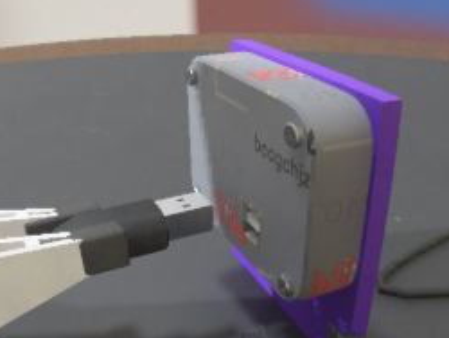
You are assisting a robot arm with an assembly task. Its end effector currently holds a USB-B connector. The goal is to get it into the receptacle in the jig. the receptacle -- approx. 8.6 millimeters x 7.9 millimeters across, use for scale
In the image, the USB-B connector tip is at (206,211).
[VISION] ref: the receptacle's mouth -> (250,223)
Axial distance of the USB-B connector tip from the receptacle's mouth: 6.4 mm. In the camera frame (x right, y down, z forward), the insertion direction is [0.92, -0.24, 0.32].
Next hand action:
Shift the USB-B connector 5.0 mm toward the bottom of the picture and 8.3 mm nearer to the camera. Then guide it straight in.
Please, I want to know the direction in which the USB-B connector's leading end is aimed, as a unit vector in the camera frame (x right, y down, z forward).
[0.92, -0.24, 0.32]
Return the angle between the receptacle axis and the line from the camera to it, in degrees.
66
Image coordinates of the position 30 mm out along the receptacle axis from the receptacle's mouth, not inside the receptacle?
(122,256)
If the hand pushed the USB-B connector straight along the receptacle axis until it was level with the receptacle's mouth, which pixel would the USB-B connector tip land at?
(231,206)
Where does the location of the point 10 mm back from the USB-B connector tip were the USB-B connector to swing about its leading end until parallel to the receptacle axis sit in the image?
(167,221)
